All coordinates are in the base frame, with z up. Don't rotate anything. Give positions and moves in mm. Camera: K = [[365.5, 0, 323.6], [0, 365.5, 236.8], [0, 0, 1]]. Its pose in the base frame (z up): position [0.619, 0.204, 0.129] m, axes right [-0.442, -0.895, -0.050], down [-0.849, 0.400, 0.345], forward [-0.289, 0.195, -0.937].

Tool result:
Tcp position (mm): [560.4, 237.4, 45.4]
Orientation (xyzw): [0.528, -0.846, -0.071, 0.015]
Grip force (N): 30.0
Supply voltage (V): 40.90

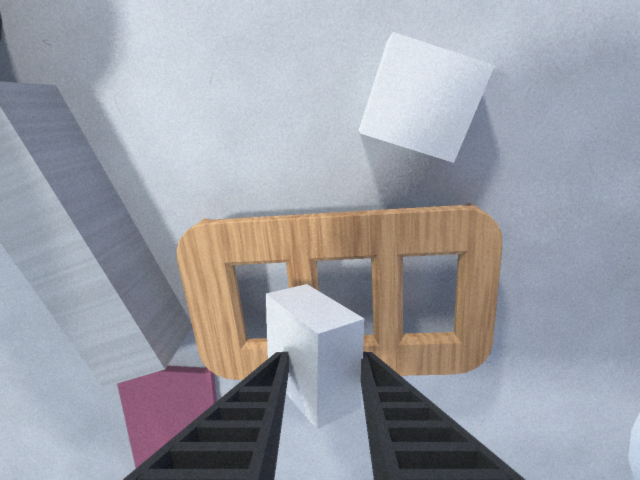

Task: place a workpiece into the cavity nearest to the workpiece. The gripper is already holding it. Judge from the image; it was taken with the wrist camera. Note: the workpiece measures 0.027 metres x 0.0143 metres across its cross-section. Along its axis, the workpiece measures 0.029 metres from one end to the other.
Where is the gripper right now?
[560.4, 237.4, 45.4]

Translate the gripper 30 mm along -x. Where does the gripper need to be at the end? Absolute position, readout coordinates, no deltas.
[530.4, 237.4, 45.4]
